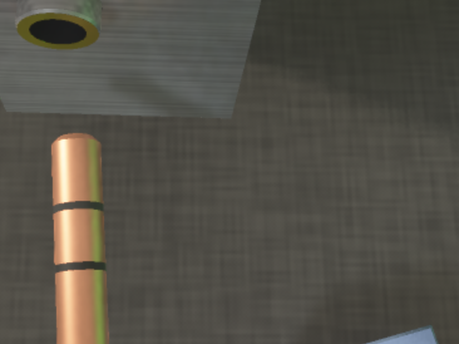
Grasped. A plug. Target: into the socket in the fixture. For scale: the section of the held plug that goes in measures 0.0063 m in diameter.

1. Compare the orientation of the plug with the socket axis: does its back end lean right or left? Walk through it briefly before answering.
Leading end at (75, 137)
20 mm back along its center line: (81, 293)
If it were straight, that would be at (66, 292)
The difference has a component of 15.3 px right
At about 8.13 px/mm, that's 15.3 / 8.13 = 1.9 mm
Its back end leans asin(1.9 / 20) = 5° that way, so its leading end points left
So: Right
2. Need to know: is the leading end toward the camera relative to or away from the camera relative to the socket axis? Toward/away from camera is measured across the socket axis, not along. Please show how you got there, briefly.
Leading end at (75, 137), socket at (58, 31)
Gap along the axis ≈ 7.7 mm
Pushed straight in, it lands at (79, 83)
Its miss has a component of 49.1 px away from the camera
Scale that way ≈ 3.29 px/mm
Offset = 49.1 / 3.29 = 14.9 mm
So: Away
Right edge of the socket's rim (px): (86, 34)
